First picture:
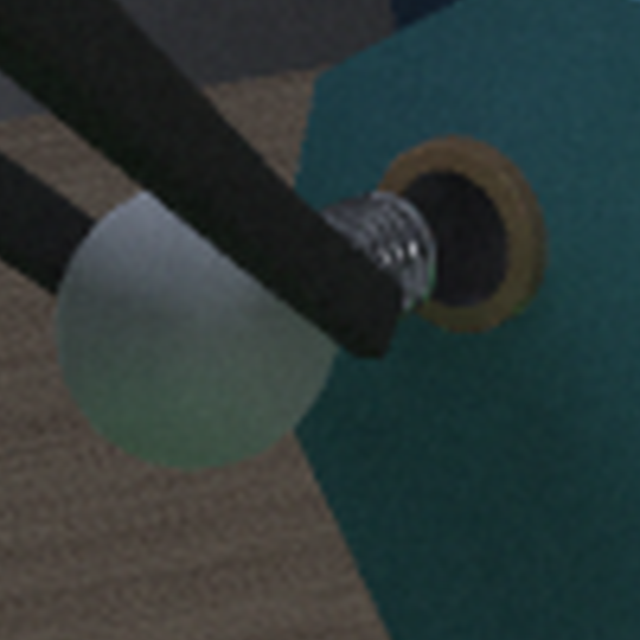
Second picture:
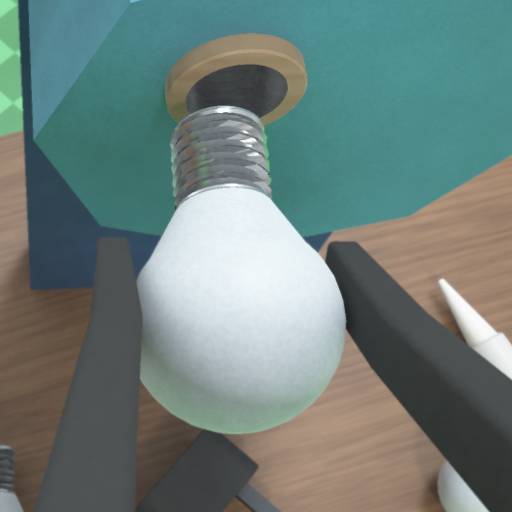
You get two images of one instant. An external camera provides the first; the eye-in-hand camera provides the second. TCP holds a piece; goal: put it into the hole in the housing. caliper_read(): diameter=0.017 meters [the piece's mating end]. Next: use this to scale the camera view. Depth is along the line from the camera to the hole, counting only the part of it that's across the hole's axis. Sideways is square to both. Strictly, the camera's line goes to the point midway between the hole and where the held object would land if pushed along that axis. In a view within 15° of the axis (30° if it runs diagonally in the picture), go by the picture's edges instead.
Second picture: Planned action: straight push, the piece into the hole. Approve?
Not yet. Tilt the piece's back end 4.5° further from the camera, pivoting on its leading end. Shift the piece 4.1 mm to the right and 1.3 mm further from the camera. Then guide it straight in.
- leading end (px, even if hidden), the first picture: (388, 254)
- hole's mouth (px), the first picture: (450, 239)
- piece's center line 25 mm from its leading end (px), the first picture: (263, 300)
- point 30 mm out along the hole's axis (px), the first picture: (314, 309)
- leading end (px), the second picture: (217, 133)
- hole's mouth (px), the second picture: (236, 96)
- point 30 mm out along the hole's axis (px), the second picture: (256, 245)
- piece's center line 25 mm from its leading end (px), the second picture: (227, 256)
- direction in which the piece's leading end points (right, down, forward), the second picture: [0.00, -0.91, 0.41]
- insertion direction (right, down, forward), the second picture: [-0.05, -0.94, 0.35]
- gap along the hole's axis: 7.9 mm
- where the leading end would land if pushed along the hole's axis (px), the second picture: (212, 96)
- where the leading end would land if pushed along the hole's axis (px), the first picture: (423, 237)

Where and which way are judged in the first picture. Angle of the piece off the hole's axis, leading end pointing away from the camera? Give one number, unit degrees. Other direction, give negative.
-1.3
